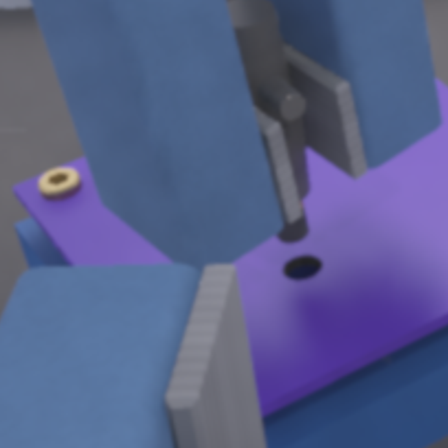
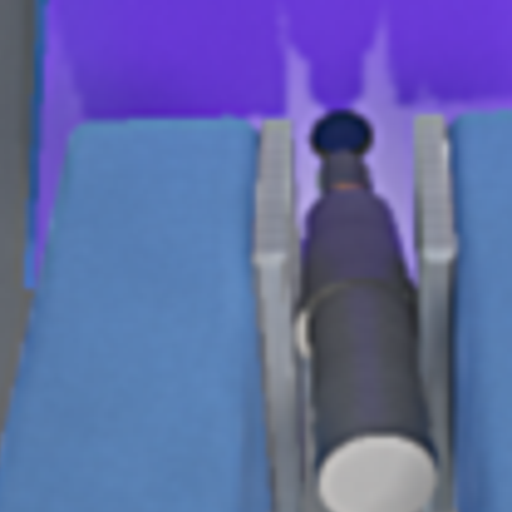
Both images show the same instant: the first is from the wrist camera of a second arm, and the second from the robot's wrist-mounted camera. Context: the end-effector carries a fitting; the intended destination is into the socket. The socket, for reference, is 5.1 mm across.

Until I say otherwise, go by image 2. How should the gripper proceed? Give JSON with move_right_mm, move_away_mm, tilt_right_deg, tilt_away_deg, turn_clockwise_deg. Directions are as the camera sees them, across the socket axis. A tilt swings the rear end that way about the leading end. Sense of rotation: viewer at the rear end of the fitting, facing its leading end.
{"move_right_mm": 0.2, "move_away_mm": 0.2, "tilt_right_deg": 0, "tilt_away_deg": 0, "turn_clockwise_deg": 0}
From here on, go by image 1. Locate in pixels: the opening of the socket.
[302, 267]
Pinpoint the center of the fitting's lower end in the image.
[292, 233]
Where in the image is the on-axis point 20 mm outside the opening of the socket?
[276, 149]
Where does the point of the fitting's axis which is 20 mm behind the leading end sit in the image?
[266, 111]
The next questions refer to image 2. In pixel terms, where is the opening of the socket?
[341, 137]
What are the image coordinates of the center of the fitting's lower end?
[343, 175]
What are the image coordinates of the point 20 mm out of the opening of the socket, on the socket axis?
[358, 283]
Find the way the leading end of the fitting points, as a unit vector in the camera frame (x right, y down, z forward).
[-0.08, -0.47, 0.88]
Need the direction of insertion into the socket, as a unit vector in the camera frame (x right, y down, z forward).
[-0.08, -0.47, 0.88]
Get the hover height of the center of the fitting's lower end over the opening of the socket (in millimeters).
5.9
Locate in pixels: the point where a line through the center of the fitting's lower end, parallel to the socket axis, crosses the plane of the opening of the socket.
[339, 135]
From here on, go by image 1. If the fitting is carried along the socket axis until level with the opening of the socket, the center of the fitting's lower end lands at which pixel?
[300, 267]
